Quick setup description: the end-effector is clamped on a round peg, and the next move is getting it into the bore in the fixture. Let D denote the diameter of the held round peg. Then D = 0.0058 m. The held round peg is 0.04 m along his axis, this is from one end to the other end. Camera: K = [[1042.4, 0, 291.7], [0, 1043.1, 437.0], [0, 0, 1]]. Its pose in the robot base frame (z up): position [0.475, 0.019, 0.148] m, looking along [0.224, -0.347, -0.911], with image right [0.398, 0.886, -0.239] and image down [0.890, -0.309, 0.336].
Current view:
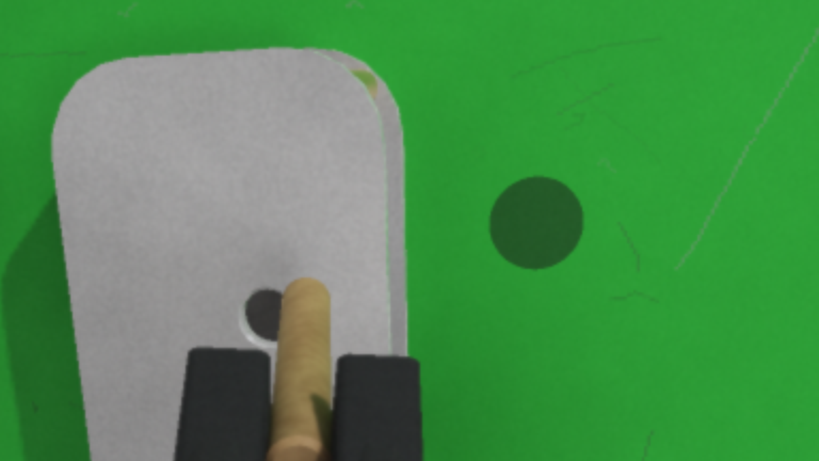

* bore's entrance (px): (267, 318)
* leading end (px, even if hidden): (306, 298)
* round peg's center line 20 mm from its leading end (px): (303, 369)
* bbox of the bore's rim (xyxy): [240, 290, 294, 345]
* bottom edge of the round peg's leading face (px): (306, 316)
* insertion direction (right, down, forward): [0.24, -0.34, 0.91]
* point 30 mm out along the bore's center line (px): (195, 382)
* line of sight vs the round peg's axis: 21.4°
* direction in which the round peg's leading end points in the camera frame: [0.03, -0.48, 0.87]
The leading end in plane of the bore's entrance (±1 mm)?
no
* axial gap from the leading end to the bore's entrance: 12 mm
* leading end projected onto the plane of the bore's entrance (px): (326, 279)
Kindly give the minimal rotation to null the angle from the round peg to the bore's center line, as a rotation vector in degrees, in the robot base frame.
[7, -13, 0]
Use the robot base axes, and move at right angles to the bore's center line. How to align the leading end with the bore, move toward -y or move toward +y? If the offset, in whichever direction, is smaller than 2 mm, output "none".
-y
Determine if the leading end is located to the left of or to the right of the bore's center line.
right
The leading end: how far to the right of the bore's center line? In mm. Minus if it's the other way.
+8
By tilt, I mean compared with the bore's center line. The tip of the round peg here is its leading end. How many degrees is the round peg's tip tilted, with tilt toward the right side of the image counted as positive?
-12.0°
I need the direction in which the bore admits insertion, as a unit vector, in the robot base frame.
[0.00, 0.00, -1.00]
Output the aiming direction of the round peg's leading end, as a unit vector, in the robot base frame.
[-0.22, -0.13, -0.97]
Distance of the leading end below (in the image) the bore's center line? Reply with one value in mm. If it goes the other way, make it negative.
-6
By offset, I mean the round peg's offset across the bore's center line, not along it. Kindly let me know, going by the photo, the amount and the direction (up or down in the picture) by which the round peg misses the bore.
Up, 6 mm
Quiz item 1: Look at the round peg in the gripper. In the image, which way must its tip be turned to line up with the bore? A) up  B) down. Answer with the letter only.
B
